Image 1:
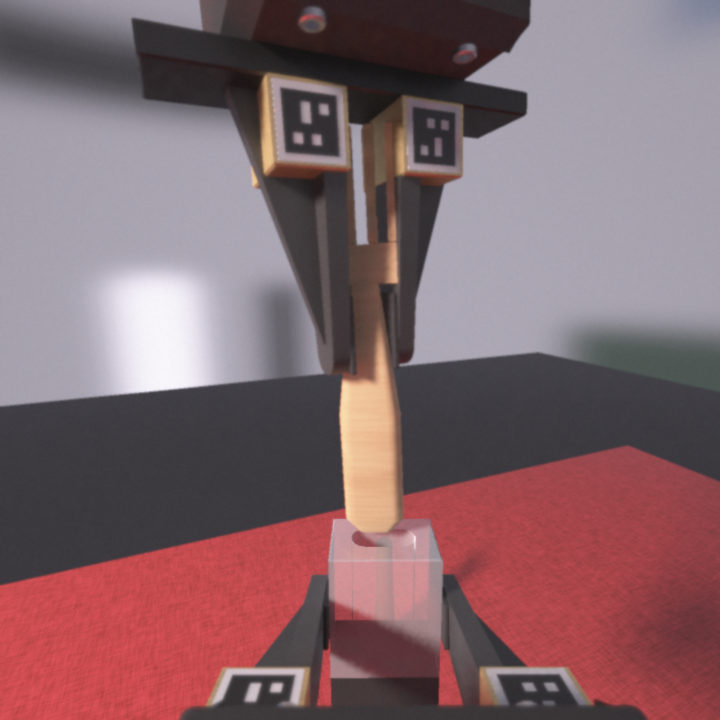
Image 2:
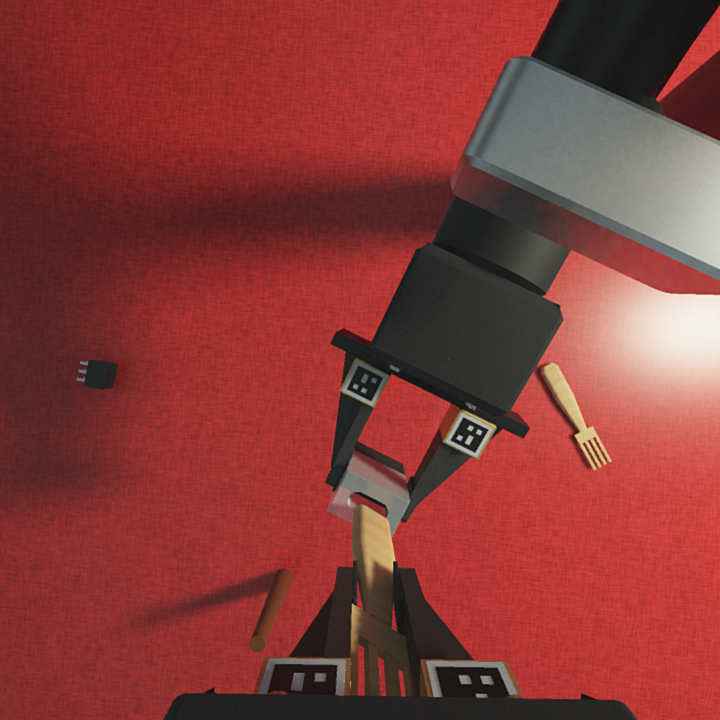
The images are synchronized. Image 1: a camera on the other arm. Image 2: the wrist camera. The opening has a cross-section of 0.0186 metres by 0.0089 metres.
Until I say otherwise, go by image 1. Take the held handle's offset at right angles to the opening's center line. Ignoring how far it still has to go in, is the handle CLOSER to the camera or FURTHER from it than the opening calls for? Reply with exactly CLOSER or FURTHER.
FURTHER
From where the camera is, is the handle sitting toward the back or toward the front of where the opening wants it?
back
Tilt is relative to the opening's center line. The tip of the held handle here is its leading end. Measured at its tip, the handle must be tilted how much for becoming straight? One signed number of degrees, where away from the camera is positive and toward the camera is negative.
-2.4°
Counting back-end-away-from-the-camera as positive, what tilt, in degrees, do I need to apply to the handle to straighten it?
2.4 degrees
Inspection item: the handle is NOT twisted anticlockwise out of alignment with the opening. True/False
True
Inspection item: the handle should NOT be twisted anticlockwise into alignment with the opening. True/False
False
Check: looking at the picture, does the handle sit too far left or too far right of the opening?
Too far left
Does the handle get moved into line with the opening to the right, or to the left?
right
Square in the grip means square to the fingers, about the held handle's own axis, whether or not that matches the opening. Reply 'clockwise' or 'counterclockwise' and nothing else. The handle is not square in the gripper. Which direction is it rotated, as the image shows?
clockwise
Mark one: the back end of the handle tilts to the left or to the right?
left
